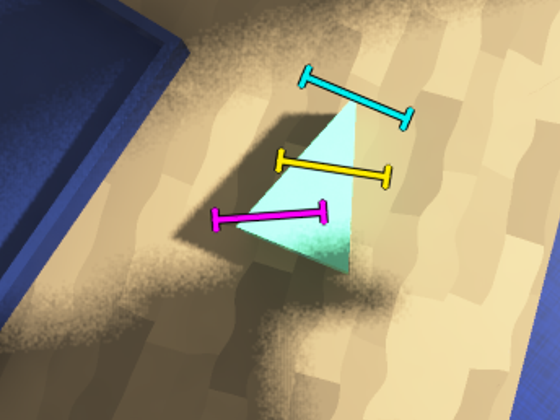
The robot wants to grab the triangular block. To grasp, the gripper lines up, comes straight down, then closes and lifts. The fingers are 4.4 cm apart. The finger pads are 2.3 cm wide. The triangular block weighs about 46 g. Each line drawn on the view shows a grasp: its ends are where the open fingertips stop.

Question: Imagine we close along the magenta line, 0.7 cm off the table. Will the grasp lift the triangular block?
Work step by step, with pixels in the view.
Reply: Open fingertips: (215, 219) and (323, 212)
Way in: a finger hits the triangular block at (324, 234).
Answer: No
